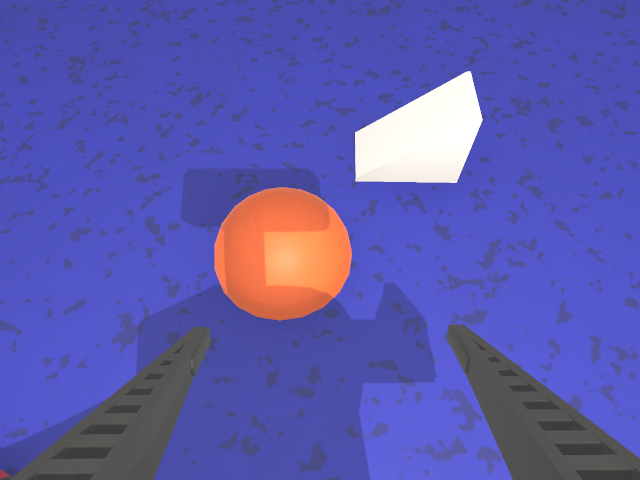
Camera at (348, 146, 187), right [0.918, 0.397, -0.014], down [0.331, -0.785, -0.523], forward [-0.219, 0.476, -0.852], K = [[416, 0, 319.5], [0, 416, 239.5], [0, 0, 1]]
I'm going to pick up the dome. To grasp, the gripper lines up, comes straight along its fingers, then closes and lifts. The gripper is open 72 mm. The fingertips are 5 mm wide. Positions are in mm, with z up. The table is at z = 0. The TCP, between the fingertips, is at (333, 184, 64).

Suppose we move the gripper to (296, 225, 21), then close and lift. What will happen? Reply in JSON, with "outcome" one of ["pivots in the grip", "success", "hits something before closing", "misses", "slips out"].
{"outcome": "slips out"}
